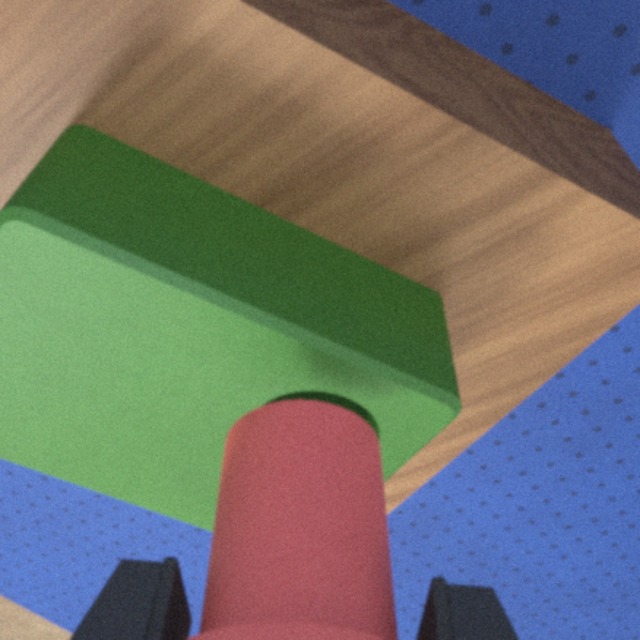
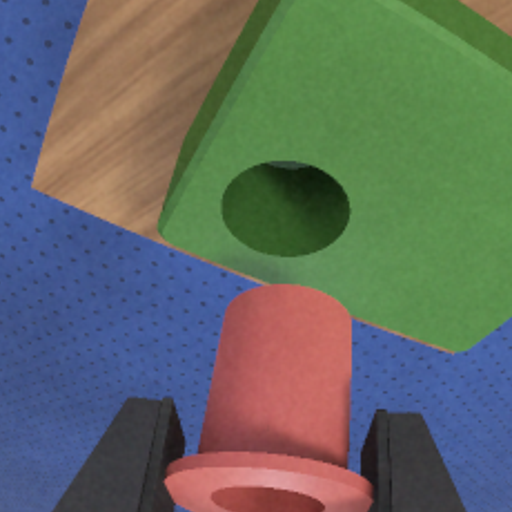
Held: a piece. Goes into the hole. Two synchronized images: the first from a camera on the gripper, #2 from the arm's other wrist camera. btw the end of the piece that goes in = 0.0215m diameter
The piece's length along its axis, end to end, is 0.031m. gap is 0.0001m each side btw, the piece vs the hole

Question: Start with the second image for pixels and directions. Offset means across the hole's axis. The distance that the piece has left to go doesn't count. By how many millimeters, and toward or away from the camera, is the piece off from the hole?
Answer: 13.2 mm away from the camera.
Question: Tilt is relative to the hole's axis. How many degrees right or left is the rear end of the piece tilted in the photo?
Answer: 2° left.
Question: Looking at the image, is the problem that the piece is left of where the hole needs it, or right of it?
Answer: It's right of it.
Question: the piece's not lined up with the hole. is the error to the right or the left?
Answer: to the right
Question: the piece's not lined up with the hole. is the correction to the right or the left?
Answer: to the left
